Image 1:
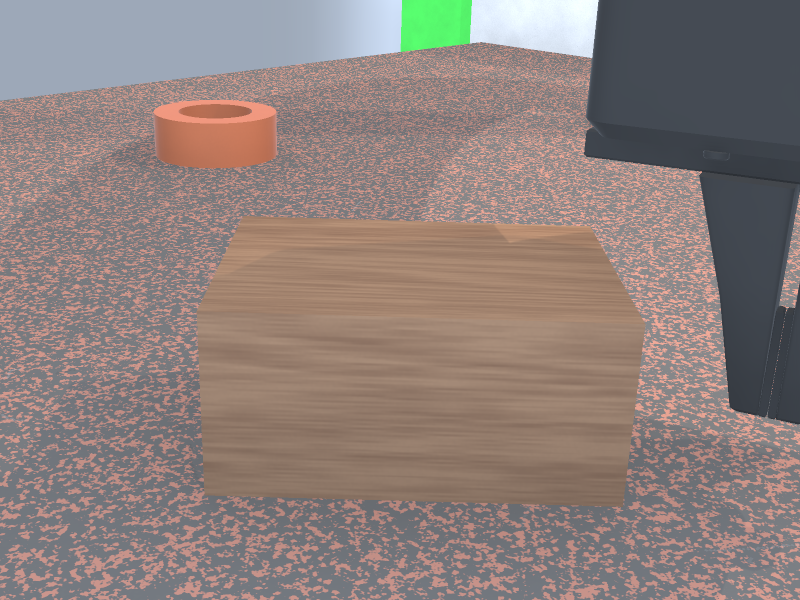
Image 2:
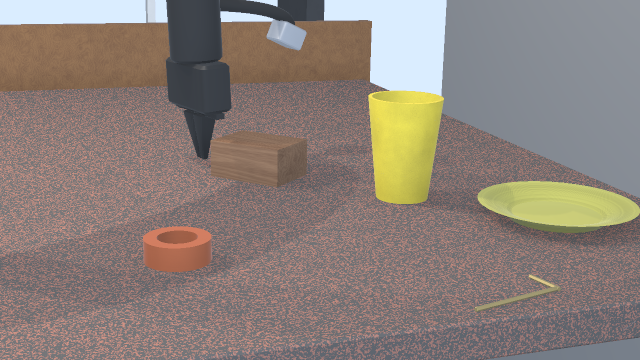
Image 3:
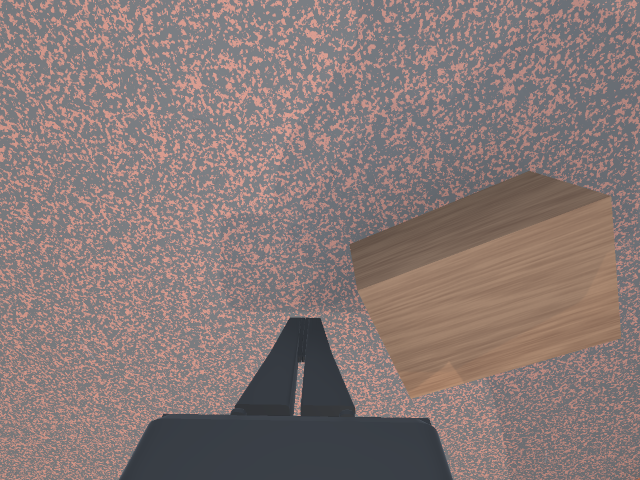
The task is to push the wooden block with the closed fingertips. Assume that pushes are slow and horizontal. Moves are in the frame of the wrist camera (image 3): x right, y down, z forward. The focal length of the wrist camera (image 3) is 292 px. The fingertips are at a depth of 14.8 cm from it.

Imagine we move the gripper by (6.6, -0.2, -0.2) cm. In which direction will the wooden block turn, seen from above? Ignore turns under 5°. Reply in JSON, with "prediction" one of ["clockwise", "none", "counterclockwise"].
{"prediction": "counterclockwise"}
